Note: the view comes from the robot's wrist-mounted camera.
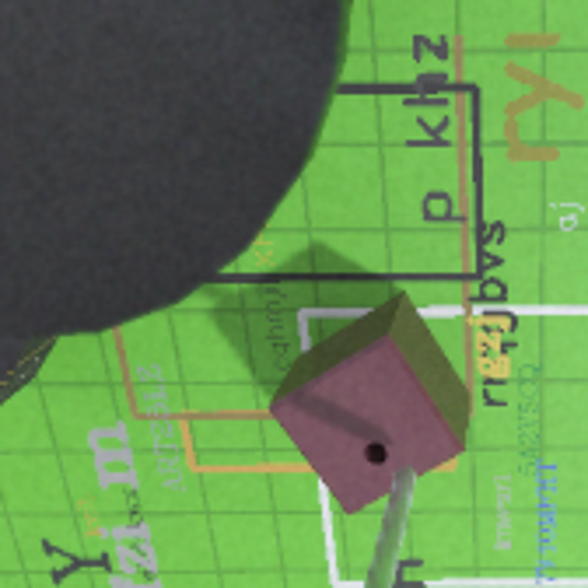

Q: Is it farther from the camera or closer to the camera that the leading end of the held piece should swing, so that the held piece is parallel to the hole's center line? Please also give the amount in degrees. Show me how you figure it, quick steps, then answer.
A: If it were straight, the held piece would be seen about 24° from end-on
It's seen about 23° from end-on
Its tail end leans 24 - 23 = 1° closer to the camera, so its leading end points farther from the camera
Answer: 1 deg closer

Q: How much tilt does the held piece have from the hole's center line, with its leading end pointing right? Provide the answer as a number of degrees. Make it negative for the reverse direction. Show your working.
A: Leading end at (408,465)
30 mm back along its center line: (387,548)
If it were straight, that would be at (389,551)
The difference has a component of 2.6 px left
At about 7.24 px/mm, that's 2.6 / 7.24 = 0.4 mm
Its tail end leans asin(0.4 / 30) = 1° that way, so its leading end points right
Answer: 1

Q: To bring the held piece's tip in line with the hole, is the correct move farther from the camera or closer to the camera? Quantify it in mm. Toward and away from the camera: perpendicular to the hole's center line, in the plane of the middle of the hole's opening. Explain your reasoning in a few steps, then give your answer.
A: Leading end at (408,465), hole at (375,454)
Gap along the axis ≈ 5.2 mm
Pushed straight in, it lands at (411,452)
Its miss has a component of 11.1 px closer to the camera
Scale that way ≈ 5.45 px/mm
Offset = 11.1 / 5.45 = 2.0 mm
Answer: 2.0 mm farther
